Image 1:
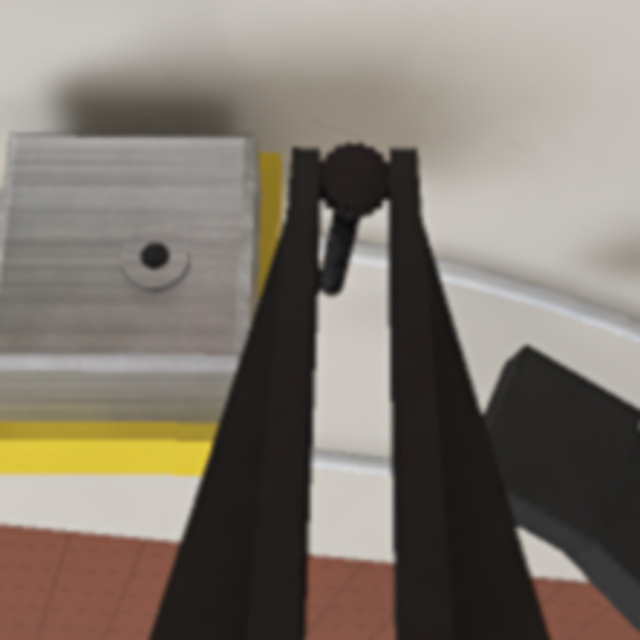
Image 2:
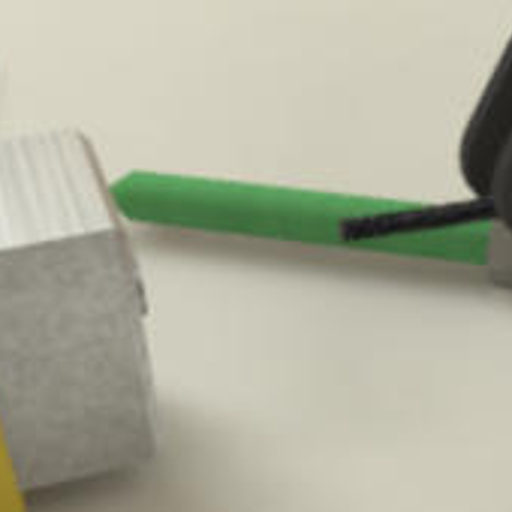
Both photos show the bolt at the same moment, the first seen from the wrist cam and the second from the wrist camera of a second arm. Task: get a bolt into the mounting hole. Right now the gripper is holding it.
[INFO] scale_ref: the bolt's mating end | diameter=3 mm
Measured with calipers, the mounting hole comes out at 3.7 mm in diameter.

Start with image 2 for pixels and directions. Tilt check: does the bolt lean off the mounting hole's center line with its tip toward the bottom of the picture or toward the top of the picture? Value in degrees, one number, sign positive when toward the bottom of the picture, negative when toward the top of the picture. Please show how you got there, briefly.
Tip at (340, 231)
10 mm back along its center line: (427, 218)
If it were straight, that would be at (424, 214)
The difference has a component of 4.2 px toward the bottom of the picture
At about 8.9 px/mm, that's 4.2 / 8.9 = 0.5 mm
Its tail end leans asin(0.5 / 10) = 3° that way, so its tip points toward the top of the picture
Answer: -3
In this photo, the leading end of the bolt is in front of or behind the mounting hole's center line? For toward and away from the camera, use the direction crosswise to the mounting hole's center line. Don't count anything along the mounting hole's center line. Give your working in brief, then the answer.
Image 2: tip at (340, 231), mounting hole at (140, 283)
Image 1: tip at (330, 285), mounting hole at (155, 255)
Let g be the gap along the axis, d the offset away from image 2's camera, and s the offset downward in image 2
s ≈ -1.3 mm
In image 2 it looks 22.5 mm out along the axis: 1.0 g - 0.08 d = 22.5
In image 1 it looks 17.9 mm across the axis (right is positive): -0.74 d + 0.67 s = 17.9
Solving: g = 20.5 mm, d = -25.4 mm
Answer: in front
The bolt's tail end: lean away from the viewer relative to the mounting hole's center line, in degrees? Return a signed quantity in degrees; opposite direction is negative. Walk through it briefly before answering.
Tip at (340, 231)
10 mm back along its center line: (427, 218)
If it were straight, that would be at (424, 214)
The difference has a component of 2.4 px toward the viewer
At about 2.71 px/mm, that's 2.4 / 2.71 = 0.9 mm
Its tail end leans asin(0.9 / 10) = 5° that way, so its tip points away from the viewer
Answer: -5
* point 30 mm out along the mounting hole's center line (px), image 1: (131, 135)
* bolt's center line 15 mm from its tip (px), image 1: (344, 223)
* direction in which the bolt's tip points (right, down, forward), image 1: [-0.12, 0.55, 0.83]
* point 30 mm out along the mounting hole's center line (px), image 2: (365, 237)
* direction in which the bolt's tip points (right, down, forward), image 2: [-0.97, 0.17, -0.20]
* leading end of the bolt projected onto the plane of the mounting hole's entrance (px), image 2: (157, 267)
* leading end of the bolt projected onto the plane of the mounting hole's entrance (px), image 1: (332, 358)
